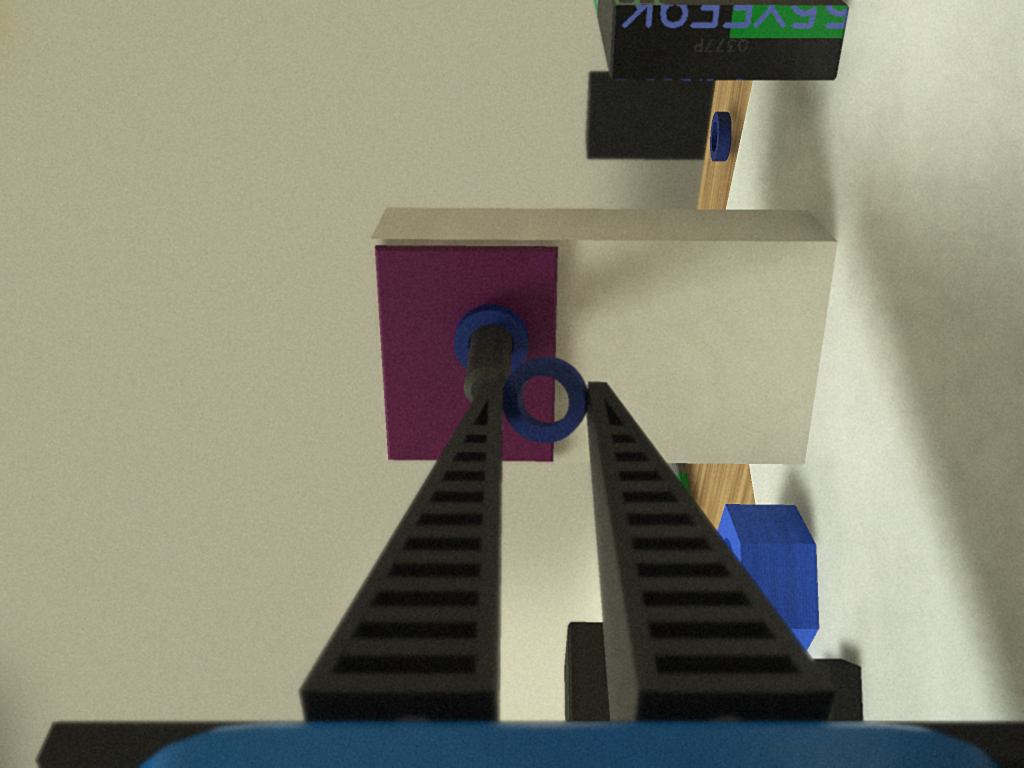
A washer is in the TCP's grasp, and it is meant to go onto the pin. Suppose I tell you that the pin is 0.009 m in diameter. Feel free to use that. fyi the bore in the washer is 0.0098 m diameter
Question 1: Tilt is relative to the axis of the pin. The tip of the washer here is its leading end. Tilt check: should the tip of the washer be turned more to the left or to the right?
left
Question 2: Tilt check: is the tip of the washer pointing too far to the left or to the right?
right
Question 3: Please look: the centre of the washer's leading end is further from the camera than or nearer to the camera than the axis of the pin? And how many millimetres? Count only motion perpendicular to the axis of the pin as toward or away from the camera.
Nearer, 0.4 mm
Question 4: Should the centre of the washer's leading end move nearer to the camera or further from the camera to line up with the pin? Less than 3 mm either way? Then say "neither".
neither
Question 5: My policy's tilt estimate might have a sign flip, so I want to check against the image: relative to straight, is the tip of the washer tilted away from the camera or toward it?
The tip is tilted away from the camera.
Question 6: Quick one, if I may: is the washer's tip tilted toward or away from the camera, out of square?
Away
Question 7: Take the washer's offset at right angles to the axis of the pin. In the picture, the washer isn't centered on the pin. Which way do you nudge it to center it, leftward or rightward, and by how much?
Leftward, 11.8 mm
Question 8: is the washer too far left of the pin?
no
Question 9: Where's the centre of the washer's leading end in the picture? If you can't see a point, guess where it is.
[547, 397]
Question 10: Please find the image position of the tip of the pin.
[486, 390]
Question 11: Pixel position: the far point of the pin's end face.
[486, 404]
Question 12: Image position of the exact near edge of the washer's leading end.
[552, 356]
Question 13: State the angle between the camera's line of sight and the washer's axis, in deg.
16°
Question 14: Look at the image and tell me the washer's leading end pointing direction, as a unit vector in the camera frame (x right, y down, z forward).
[0.25, -0.17, 0.95]
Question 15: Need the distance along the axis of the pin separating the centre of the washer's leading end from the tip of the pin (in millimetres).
2.8 mm
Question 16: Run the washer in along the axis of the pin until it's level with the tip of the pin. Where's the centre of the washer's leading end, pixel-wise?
[547, 391]
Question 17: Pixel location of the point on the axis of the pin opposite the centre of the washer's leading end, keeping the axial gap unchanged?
[485, 397]
